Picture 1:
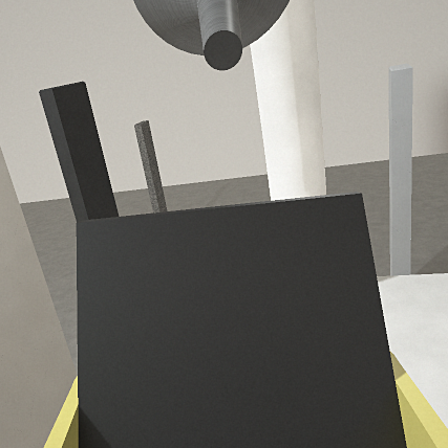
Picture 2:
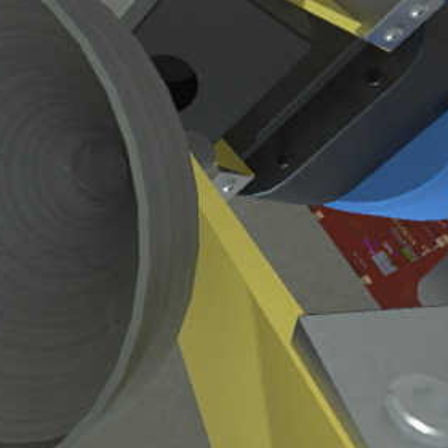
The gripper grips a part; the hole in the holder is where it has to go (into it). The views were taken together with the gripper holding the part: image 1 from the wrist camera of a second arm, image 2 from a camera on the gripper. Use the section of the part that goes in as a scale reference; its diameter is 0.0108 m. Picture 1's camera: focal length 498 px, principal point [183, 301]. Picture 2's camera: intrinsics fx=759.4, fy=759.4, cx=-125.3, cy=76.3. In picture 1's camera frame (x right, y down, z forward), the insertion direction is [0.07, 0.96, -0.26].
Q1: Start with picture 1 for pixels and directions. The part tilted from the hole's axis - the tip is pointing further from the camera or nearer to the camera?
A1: nearer
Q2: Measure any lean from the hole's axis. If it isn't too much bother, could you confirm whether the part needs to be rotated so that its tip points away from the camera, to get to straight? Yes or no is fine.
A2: Yes
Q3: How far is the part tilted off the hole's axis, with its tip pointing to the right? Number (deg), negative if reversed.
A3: 0
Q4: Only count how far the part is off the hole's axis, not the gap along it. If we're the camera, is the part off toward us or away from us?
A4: toward us
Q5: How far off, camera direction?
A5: 4 mm too close to the camera.
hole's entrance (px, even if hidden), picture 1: [212, 242]
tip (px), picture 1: [223, 50]
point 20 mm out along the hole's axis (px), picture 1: [205, 157]
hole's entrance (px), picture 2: [163, 84]
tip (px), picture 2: [190, 155]
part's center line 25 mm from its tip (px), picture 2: [124, 166]
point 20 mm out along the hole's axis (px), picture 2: [157, 116]
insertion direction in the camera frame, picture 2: [0.40, -0.32, 0.86]
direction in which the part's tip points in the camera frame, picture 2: [0.70, 0.01, 0.71]
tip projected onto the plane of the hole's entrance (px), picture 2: [197, 76]
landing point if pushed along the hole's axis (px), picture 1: [242, 231]
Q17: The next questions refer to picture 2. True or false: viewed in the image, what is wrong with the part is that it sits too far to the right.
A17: True
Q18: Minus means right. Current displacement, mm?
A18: -7 mm
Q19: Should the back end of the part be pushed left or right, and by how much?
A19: Right, 22°
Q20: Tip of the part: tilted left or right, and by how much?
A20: Right by 22°
